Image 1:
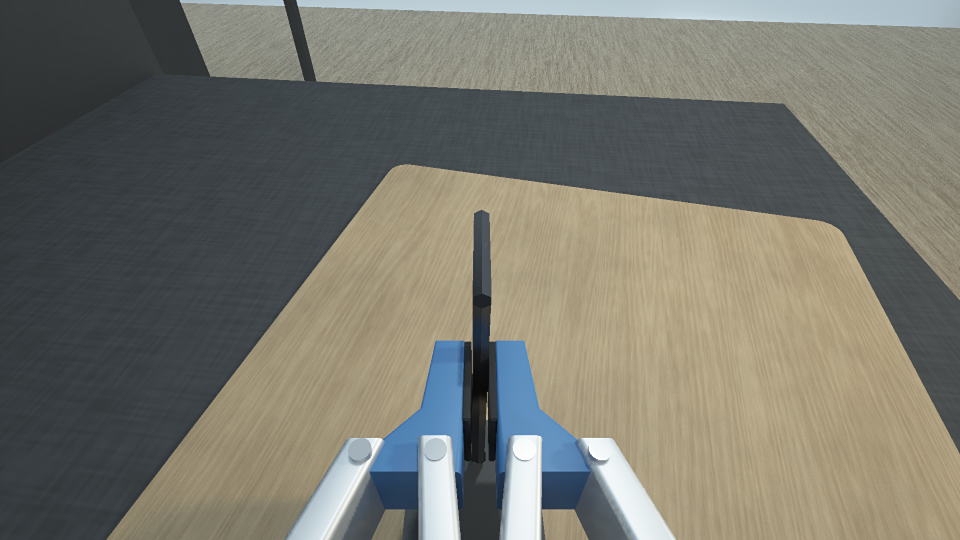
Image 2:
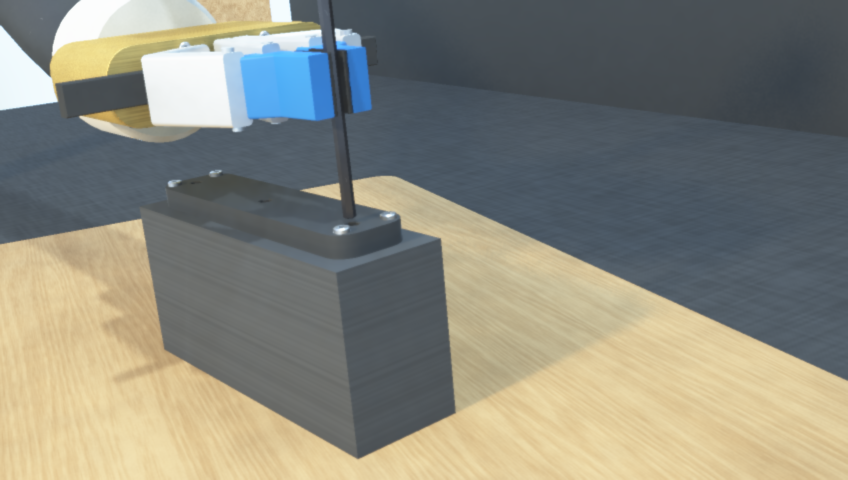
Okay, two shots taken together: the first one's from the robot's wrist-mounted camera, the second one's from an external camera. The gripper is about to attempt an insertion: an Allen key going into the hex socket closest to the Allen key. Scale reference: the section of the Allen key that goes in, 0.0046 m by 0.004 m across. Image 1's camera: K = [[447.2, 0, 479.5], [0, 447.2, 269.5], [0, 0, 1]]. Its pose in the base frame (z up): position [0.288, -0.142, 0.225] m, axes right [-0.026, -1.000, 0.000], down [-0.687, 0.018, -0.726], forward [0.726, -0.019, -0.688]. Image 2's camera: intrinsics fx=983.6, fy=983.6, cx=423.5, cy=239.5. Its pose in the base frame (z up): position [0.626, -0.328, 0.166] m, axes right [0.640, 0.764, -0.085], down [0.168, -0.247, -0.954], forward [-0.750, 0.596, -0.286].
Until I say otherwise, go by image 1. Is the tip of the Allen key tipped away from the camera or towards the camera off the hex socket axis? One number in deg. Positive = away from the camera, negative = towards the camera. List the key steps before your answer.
Tip at [478, 457]
50 mm back along its center line: [480, 369]
If it were straight, that would be at [477, 371]
The difference has a component of 1.5 px away from the camera
At about 3.34 px/mm, that's 1.5 / 3.34 = 0.4 mm
Its top leans asin(0.4 / 50) = 0° that way
Answer: 0
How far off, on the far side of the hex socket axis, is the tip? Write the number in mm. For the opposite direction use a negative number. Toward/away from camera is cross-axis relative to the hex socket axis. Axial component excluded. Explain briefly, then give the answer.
Image 1: tip at [478, 457], hex socket at [478, 456]
Image 2: tip at [349, 217], hex socket at [352, 223]
Let g be the gap along the axis, d the offset away from image 1's camera, and s the offset to the right in image 1
s ≈ 0.0 mm
In image 1 it looks -0.3 mm out along the axis: 0.41 g + 0.91 d = -0.3
In image 2 it looks 2.3 mm out along the axis: 0.96 g - 0.22 d - 0.14 s = 2.3
Solving: g = 2.1 mm, d = -1.3 mm
Answer: -1.3
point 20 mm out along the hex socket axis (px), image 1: [477, 427]
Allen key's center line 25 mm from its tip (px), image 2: [341, 146]
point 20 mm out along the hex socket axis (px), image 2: [346, 167]
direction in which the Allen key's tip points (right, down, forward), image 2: [0.09, 0.95, 0.30]
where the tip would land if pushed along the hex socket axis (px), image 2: [350, 223]
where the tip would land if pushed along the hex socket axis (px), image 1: [478, 460]
